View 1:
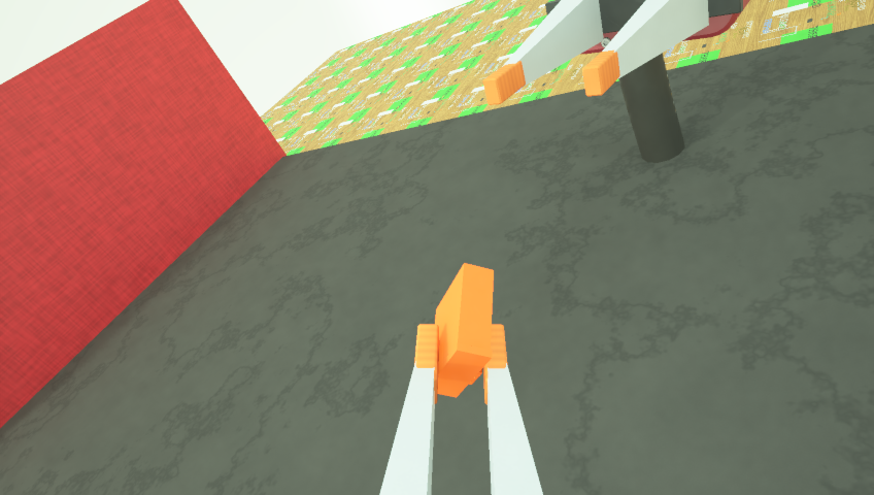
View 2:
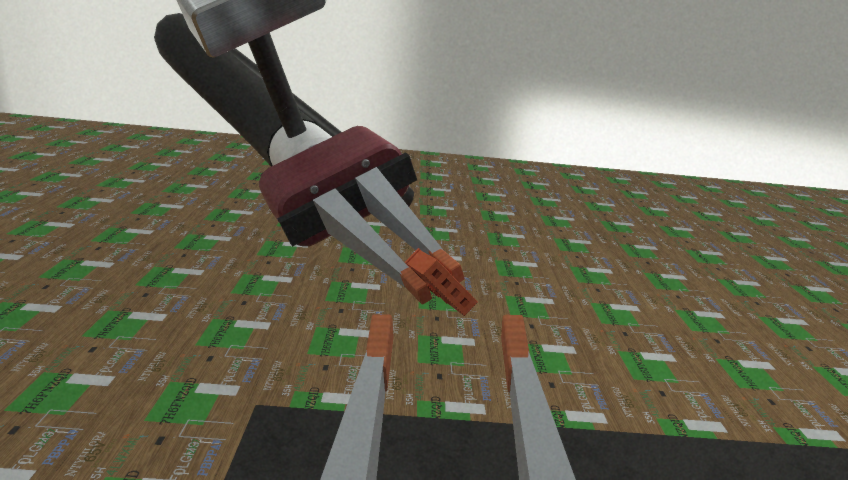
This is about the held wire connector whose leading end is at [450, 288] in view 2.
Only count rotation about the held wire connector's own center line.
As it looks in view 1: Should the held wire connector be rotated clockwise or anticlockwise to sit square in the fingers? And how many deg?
anticlockwise, 18 degrees
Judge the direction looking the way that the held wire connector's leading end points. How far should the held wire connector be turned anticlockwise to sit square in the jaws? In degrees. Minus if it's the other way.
18
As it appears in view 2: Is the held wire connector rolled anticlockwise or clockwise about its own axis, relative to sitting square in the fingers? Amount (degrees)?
anticlockwise, 18 degrees
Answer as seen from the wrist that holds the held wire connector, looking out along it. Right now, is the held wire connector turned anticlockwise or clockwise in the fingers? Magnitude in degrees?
clockwise, 18 degrees
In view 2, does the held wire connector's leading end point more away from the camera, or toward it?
toward
